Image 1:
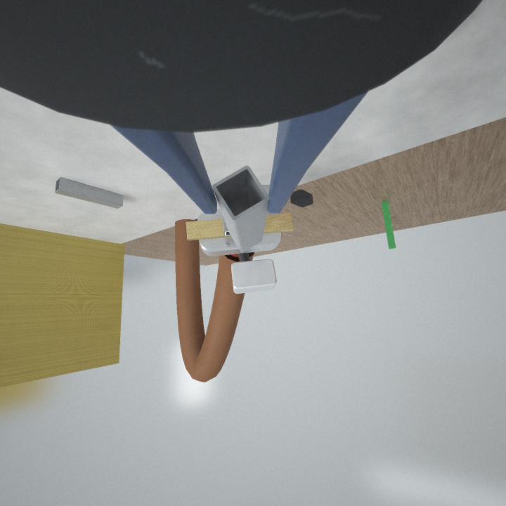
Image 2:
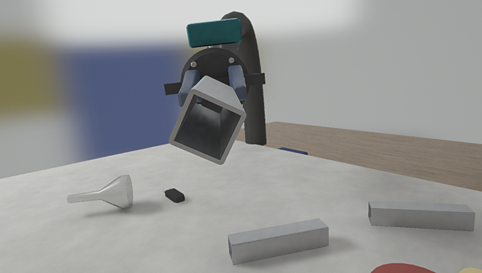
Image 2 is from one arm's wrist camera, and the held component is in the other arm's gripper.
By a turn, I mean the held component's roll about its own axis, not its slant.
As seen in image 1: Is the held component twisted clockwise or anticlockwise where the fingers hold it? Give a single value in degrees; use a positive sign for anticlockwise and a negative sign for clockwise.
+31
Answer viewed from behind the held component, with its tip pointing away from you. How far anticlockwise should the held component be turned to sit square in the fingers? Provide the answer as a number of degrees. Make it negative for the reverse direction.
-31
